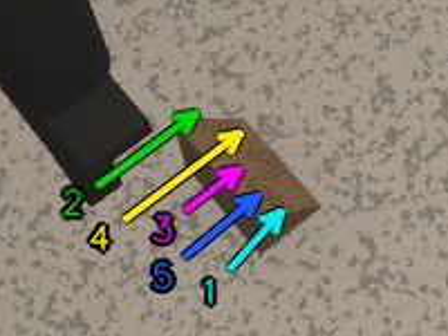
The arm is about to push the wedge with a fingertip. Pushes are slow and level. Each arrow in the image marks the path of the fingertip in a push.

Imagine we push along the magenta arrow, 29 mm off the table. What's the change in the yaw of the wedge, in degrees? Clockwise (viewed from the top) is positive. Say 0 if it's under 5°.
0
